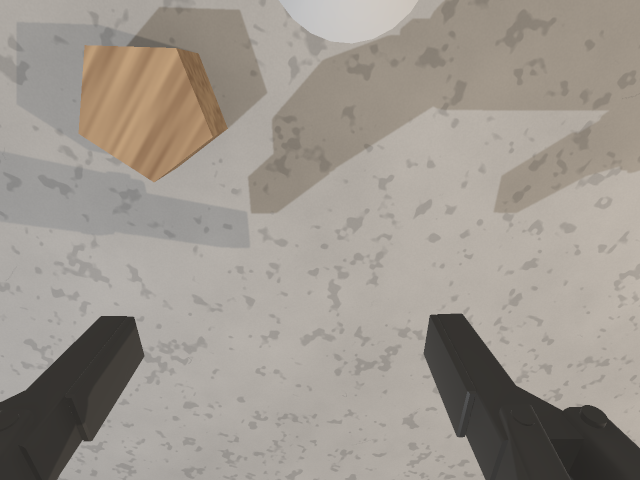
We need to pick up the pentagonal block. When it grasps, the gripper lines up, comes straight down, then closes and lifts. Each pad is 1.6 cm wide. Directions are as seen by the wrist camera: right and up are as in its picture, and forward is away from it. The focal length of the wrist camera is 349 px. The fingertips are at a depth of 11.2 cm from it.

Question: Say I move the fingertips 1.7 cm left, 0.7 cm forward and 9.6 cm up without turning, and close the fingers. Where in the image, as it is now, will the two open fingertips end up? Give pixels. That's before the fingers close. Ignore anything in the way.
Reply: [99, 48] and [369, 49]

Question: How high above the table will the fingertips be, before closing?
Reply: 0.8 cm

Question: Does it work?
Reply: No
